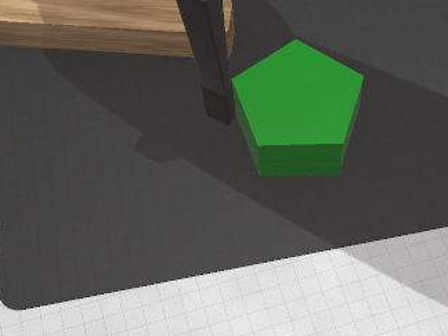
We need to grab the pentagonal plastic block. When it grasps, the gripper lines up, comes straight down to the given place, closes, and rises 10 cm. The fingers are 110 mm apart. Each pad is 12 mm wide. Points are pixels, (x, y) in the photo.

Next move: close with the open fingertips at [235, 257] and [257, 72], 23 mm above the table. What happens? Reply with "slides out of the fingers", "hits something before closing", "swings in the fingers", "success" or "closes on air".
hits something before closing
